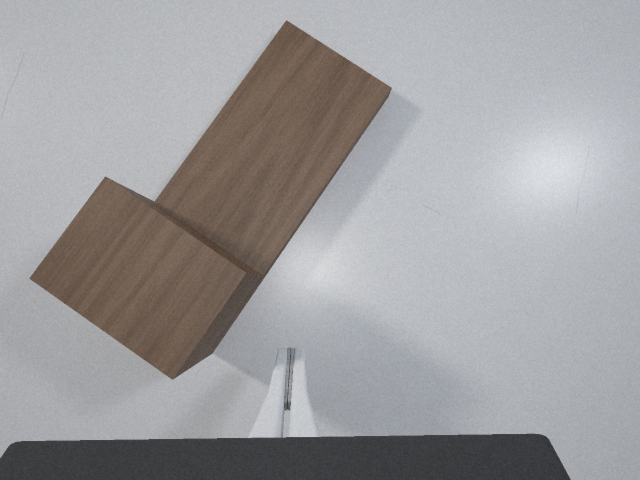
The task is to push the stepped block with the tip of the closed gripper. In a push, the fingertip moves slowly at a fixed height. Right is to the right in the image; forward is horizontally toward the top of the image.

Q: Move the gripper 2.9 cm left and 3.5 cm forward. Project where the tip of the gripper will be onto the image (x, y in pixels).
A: [216, 258]

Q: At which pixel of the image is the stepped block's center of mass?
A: [202, 233]

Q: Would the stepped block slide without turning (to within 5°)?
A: Yes

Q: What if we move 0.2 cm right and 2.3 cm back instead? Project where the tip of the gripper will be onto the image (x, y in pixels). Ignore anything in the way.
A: [296, 414]

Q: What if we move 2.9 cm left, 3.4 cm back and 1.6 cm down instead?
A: [220, 430]

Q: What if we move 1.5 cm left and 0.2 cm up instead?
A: [251, 352]

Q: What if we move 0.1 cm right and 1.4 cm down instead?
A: [296, 346]
